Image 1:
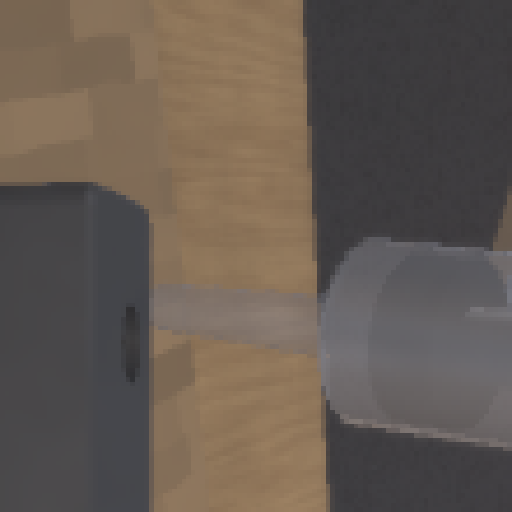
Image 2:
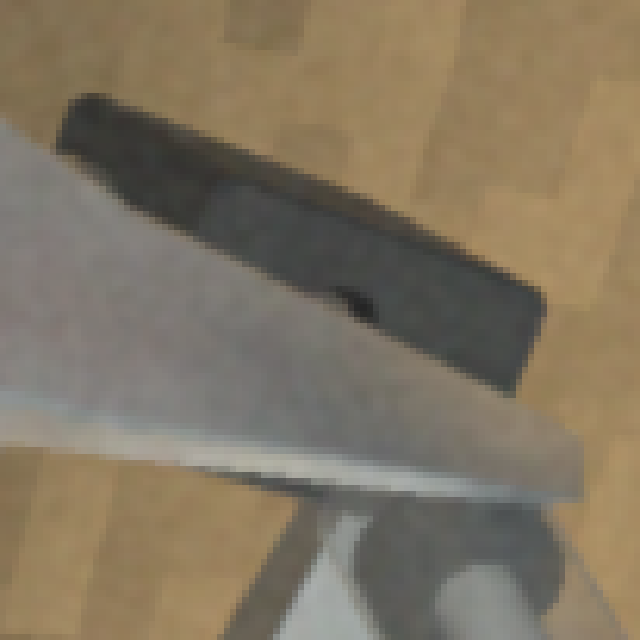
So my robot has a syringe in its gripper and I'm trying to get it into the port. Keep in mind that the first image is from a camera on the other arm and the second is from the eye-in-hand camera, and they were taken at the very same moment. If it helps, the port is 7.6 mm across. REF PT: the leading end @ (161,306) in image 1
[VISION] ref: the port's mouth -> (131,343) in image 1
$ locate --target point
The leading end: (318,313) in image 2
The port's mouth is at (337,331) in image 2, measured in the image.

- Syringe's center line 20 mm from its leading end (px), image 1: (339,328)
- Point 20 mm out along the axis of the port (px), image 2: (444,399)
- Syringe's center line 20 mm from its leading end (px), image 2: (409,477)
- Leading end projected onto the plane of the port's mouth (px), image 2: (304,304)
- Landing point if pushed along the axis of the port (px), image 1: (133,306)
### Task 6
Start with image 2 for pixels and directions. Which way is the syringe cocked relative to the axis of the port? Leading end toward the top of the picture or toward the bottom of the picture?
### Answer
Up
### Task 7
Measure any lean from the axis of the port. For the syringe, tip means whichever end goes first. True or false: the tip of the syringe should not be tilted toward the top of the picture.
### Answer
True
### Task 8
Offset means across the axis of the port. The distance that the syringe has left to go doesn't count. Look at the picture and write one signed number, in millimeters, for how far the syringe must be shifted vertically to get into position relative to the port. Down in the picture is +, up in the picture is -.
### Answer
+3 mm
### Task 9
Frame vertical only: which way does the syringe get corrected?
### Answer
Toward the bottom
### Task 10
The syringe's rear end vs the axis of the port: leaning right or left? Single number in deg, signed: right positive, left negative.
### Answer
-4
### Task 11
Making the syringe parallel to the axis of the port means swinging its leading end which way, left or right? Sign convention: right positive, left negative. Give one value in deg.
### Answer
-4
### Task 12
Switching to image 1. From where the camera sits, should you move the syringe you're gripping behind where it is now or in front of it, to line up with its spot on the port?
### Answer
In front
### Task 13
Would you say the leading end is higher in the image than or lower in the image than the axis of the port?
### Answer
Higher
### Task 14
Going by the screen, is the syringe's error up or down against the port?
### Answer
The error is up on the screen.
